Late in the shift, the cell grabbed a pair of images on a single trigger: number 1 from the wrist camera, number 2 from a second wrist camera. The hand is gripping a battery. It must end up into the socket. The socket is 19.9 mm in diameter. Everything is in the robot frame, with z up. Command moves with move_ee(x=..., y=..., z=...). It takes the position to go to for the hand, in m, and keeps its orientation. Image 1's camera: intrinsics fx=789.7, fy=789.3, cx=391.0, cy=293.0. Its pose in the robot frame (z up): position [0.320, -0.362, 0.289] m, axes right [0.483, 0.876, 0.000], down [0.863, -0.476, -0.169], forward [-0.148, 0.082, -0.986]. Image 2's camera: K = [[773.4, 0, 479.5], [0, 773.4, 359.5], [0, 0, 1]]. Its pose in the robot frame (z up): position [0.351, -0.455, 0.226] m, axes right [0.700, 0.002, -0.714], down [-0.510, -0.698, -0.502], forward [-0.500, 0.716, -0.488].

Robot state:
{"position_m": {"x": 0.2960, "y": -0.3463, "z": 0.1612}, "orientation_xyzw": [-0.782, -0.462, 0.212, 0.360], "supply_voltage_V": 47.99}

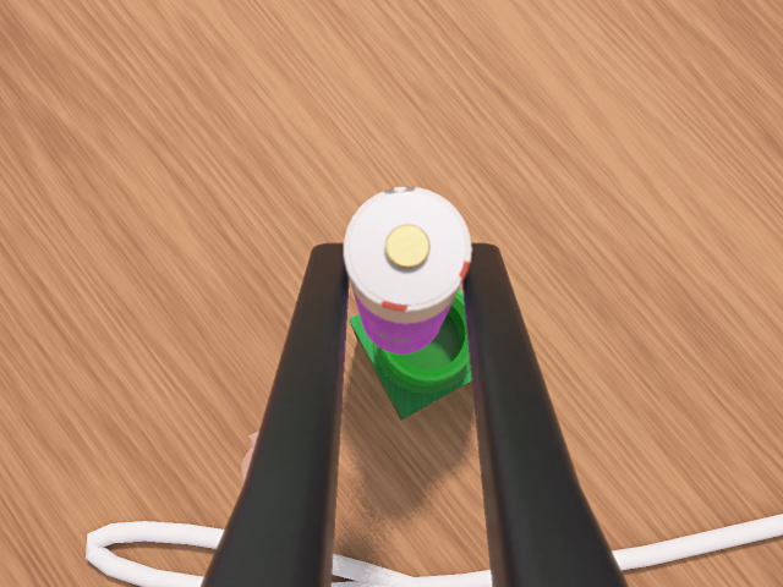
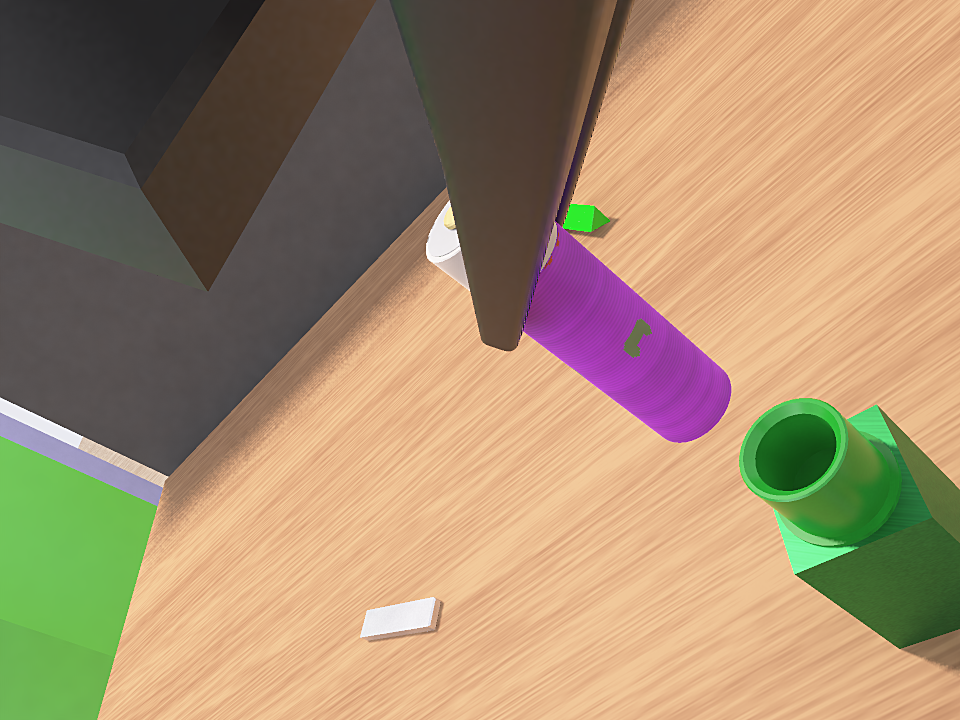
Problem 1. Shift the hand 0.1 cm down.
move_ee(x=0.2960, y=-0.3463, z=0.1602)
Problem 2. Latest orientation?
[-0.782, -0.462, 0.212, 0.360]
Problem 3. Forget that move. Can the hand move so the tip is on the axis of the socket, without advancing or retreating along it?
move_ee(x=0.2996, y=-0.3395, z=0.1612)
